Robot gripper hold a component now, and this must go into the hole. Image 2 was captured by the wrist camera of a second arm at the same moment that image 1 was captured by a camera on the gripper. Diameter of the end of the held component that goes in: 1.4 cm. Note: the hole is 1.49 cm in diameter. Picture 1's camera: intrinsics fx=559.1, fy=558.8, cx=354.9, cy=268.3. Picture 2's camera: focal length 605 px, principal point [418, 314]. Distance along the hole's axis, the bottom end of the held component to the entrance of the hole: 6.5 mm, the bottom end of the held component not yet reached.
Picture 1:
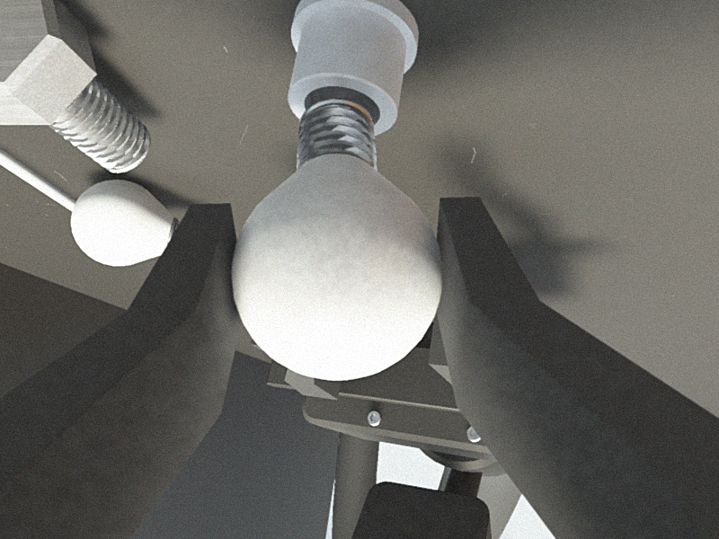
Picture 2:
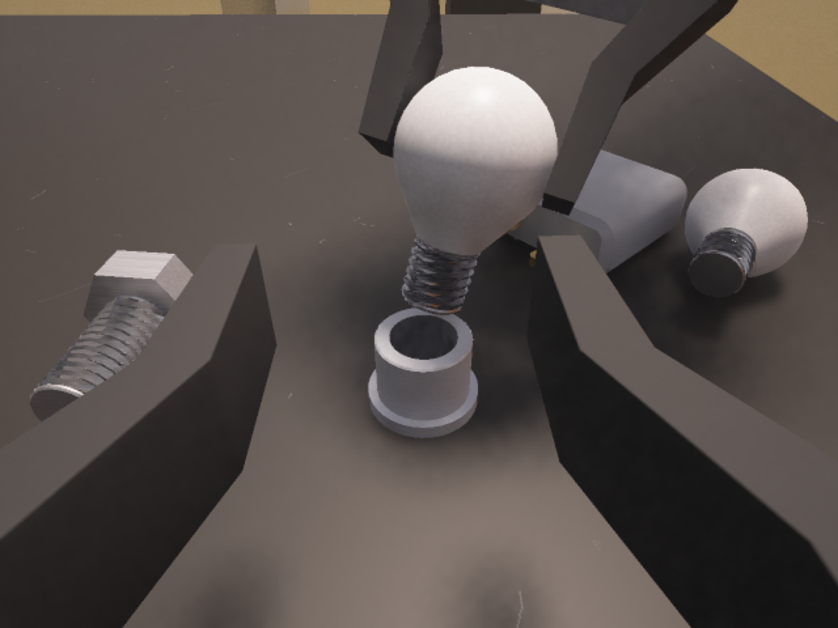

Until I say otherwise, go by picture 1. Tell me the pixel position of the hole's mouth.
[342, 110]

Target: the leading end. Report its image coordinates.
[336, 126]

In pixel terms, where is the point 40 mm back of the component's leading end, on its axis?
[338, 320]

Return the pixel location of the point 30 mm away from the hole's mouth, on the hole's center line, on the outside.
[316, 255]

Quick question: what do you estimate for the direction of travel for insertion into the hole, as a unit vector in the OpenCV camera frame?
[0.15, -0.94, 0.29]

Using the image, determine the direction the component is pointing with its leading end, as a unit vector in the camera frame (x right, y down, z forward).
[-0.03, -0.83, 0.55]

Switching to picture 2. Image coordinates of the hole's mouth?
[423, 336]

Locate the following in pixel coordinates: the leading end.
[431, 300]

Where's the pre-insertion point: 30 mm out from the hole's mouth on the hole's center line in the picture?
[424, 213]

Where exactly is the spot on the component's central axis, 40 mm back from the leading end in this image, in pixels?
[486, 113]

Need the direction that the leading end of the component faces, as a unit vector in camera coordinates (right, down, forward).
[-0.25, 0.87, 0.42]

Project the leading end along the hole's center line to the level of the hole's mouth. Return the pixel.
[430, 323]

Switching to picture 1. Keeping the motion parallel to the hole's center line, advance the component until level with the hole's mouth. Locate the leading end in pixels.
[341, 96]

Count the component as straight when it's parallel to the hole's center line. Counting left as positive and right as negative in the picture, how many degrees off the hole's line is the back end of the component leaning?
-7°

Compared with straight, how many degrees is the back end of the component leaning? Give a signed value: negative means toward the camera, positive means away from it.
-17°

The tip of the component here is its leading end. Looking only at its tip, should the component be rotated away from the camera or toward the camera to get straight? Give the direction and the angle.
Toward the camera, 17°

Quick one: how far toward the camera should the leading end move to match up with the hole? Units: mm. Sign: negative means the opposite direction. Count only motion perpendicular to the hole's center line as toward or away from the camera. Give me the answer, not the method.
-4.5

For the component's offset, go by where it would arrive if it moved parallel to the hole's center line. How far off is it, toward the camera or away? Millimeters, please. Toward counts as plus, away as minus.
+4.5 mm

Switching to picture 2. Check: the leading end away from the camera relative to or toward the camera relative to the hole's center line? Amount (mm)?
Away, 4.3 mm
